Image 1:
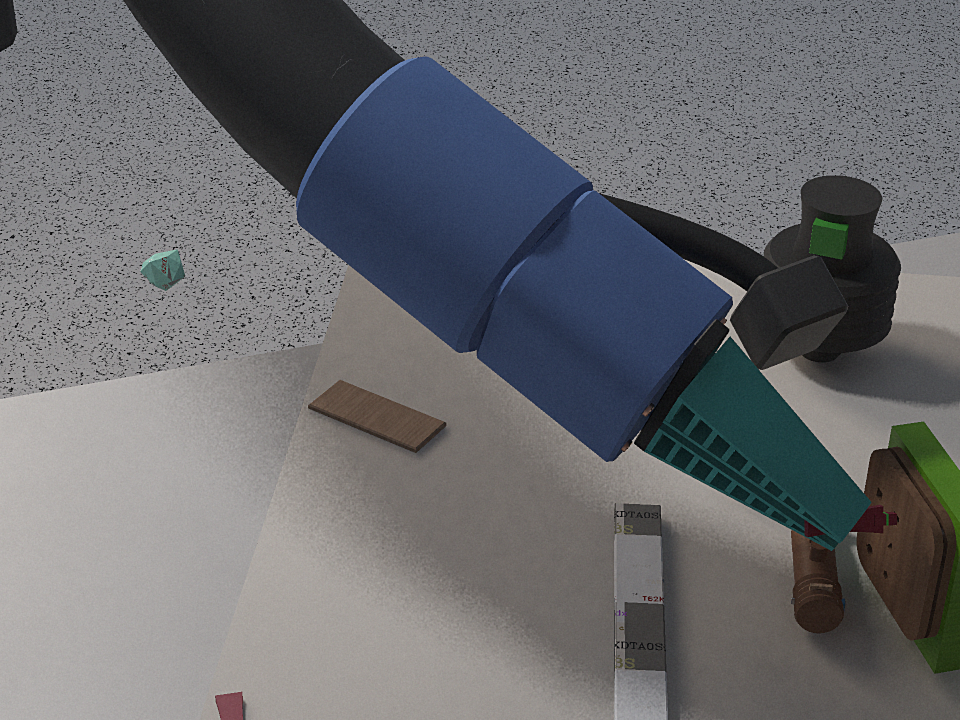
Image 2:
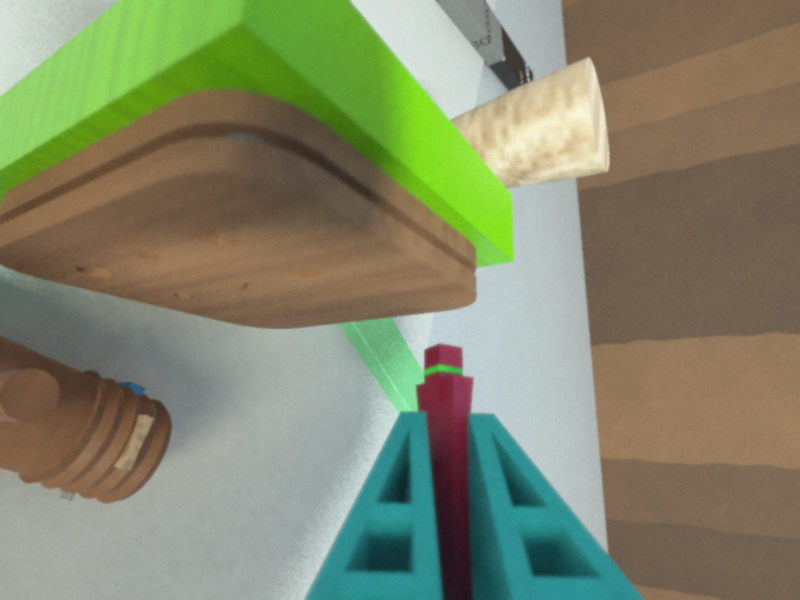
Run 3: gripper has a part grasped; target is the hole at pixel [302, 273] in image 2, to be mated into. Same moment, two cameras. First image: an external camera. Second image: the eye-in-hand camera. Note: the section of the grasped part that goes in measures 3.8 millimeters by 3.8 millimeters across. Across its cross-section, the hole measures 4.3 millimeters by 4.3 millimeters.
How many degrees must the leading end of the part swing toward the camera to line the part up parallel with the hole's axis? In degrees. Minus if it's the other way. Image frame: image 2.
6

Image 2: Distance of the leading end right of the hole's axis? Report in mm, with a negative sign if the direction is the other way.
19.7

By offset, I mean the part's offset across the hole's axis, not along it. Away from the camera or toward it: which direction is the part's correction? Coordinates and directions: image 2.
Toward the camera.

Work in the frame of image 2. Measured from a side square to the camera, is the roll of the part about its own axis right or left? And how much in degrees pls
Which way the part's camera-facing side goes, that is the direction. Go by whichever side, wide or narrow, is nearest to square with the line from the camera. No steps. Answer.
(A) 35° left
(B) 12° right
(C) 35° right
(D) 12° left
C

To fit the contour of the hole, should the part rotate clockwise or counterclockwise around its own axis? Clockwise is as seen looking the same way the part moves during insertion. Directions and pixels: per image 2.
clockwise

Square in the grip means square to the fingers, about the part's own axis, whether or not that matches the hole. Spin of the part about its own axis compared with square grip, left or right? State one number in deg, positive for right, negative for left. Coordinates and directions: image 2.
29
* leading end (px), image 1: (894, 518)
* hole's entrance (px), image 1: (895, 519)
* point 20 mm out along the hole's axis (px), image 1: (842, 527)
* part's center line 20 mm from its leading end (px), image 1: (838, 521)
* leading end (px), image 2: (443, 348)
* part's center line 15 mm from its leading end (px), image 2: (443, 460)
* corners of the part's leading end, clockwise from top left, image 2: (424, 348), (439, 342), (462, 347), (446, 352)
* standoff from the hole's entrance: 8.9 mm
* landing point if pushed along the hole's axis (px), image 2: (443, 286)
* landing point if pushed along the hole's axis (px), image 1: (919, 514)

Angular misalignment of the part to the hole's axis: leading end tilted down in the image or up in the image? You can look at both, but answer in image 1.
down

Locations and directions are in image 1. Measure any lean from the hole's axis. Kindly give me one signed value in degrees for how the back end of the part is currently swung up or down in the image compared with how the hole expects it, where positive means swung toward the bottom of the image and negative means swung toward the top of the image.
-6°

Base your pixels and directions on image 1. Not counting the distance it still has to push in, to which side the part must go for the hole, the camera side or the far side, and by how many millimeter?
To the far side, 20.0 mm.

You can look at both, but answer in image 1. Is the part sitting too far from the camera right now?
No
